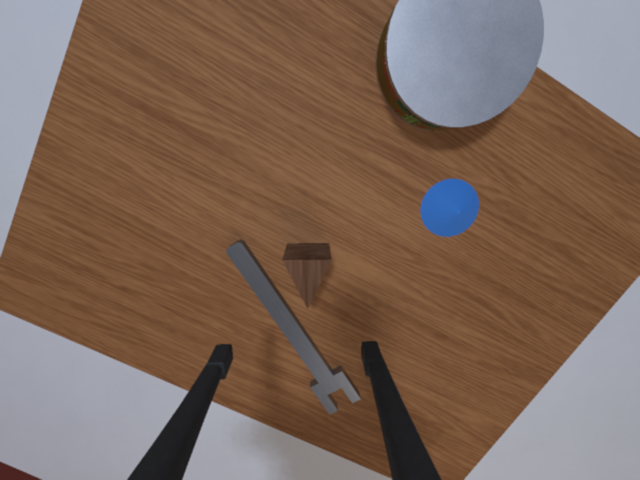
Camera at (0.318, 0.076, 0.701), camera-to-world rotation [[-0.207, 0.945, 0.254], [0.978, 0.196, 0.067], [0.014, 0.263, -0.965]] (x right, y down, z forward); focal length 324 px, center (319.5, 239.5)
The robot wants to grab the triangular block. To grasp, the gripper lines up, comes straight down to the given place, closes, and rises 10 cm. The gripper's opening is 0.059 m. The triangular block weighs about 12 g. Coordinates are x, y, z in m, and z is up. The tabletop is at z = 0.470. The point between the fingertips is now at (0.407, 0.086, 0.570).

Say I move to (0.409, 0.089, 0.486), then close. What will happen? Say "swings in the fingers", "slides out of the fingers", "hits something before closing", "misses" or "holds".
holds

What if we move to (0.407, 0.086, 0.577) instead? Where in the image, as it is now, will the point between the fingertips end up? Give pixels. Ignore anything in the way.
(296, 359)

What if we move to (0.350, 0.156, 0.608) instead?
(542, 305)

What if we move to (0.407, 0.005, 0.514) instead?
(173, 273)

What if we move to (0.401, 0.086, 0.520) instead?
(303, 292)

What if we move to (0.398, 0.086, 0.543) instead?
(302, 307)

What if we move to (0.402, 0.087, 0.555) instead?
(303, 324)
